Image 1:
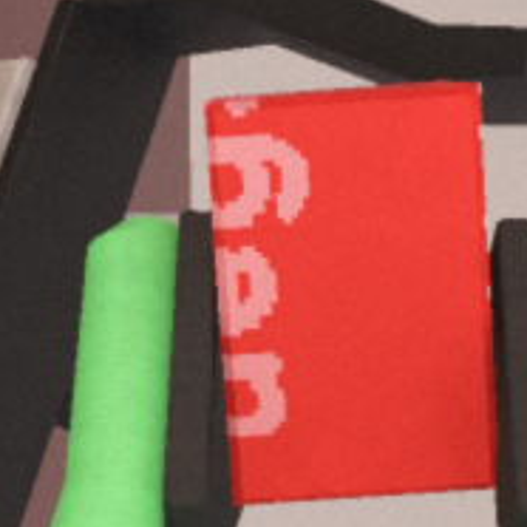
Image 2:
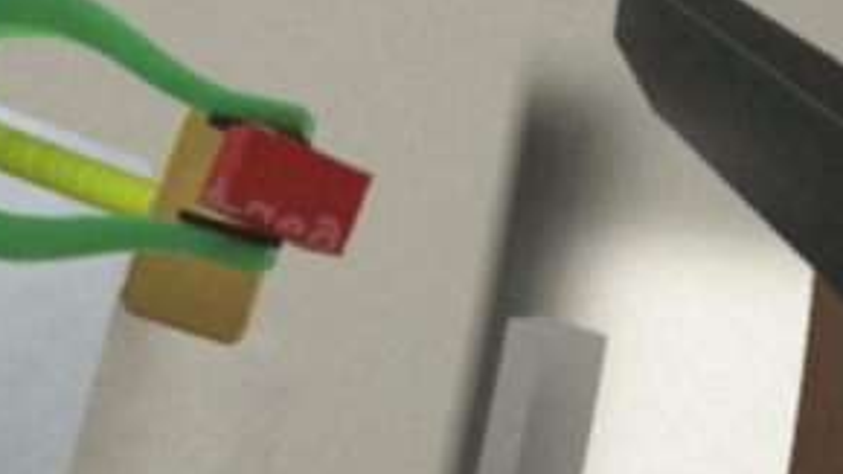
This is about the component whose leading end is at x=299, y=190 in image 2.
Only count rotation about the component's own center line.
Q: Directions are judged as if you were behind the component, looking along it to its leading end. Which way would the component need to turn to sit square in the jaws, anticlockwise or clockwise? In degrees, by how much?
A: clockwise, 5°
